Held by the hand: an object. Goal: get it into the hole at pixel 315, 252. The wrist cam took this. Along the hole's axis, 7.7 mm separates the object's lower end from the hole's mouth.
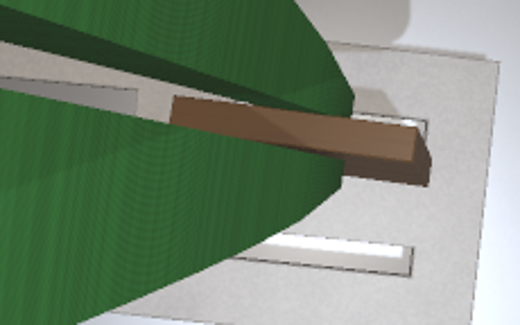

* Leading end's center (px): (331, 159)
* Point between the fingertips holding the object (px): (322, 138)
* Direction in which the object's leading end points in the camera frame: [0.02, 0.04, 1.00]
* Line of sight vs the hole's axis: 4°
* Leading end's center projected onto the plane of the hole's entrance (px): (330, 160)
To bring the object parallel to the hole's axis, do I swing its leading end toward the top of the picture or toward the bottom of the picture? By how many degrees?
Up, 5°
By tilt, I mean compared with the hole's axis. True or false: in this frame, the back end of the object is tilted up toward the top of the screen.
True
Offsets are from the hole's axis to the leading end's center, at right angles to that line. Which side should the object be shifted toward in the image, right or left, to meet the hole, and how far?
Left, 2.5 mm
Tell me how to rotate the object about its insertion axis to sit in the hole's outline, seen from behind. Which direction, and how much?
Counterclockwise, 2 degrees
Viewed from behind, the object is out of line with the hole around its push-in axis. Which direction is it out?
Clockwise
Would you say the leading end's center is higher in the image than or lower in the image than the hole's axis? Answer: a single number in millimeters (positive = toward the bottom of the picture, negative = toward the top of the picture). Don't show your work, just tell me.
-15.4
